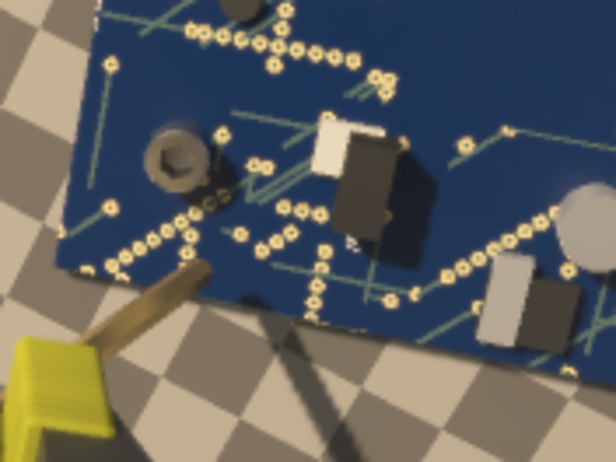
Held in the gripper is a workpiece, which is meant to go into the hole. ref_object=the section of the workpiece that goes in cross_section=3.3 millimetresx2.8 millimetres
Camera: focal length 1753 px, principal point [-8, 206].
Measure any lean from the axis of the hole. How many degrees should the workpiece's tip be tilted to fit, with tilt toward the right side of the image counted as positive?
-15°

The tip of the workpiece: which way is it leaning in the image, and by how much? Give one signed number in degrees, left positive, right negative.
-15°

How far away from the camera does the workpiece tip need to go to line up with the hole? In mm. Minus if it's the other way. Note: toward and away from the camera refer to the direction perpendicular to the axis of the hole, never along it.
-9.5

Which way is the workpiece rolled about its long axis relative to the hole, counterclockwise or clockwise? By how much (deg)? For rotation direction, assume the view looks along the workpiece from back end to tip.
Clockwise, 2 degrees
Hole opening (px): [176, 162]
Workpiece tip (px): [199, 272]
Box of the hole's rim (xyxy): [158, 144, 193, 179]
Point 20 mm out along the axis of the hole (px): [152, 215]
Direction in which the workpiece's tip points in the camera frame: [0.45, -0.22, 0.87]
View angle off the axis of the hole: 16 degrees
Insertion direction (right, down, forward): [0.21, -0.27, 0.94]
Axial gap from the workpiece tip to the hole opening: 2.5 mm
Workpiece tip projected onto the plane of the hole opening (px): [202, 264]
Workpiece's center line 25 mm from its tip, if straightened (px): [172, 356]
